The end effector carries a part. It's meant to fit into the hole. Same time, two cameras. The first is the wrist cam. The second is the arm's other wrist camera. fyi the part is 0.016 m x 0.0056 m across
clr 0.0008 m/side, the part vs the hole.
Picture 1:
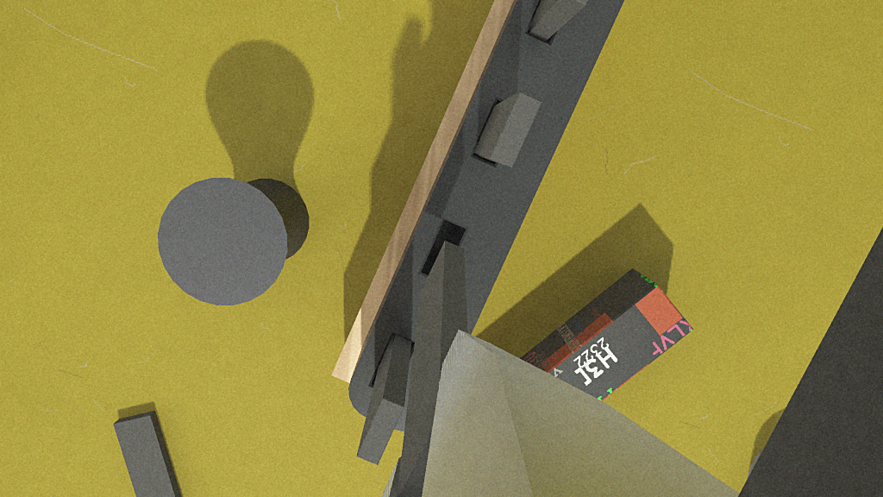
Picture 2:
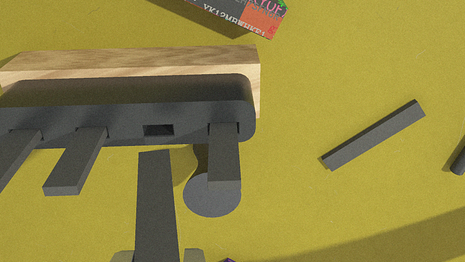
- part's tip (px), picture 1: [442, 270]
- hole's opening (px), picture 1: [443, 250]
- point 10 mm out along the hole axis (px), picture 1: [443, 256]
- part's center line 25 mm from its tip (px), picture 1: [440, 305]
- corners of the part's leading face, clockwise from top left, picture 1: [445, 240], [464, 248], [439, 299], [420, 291]
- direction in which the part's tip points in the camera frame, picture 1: [0.02, -0.31, 0.95]
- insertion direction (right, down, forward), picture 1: [-0.01, -0.14, 0.99]
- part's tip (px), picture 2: [154, 154]
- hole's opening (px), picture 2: [158, 130]
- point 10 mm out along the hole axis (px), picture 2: [155, 139]
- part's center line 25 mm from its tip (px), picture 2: [155, 181]
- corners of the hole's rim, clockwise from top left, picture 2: [142, 125], [172, 125], [173, 135], [143, 136]
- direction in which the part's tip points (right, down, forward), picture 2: [-0.19, -0.46, 0.87]
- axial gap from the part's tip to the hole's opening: 25.3 mm
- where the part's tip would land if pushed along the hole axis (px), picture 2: [160, 130]
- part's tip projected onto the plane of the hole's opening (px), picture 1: [441, 255]

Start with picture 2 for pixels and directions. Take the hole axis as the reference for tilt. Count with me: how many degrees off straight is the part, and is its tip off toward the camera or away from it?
5 degrees, away from the camera.

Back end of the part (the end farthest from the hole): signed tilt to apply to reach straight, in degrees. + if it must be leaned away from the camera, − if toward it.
5°

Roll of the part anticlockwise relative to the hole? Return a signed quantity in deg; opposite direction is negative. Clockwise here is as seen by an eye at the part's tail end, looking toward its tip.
0

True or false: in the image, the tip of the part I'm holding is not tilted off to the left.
False

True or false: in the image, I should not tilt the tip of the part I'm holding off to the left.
True

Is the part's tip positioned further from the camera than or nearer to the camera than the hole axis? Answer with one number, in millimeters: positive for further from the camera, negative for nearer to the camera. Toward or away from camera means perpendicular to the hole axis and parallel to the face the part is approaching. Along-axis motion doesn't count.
-0.6

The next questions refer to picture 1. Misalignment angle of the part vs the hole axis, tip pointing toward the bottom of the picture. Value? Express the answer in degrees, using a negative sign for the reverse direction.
-10

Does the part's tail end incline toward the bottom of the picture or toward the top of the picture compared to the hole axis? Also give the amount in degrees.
10° down
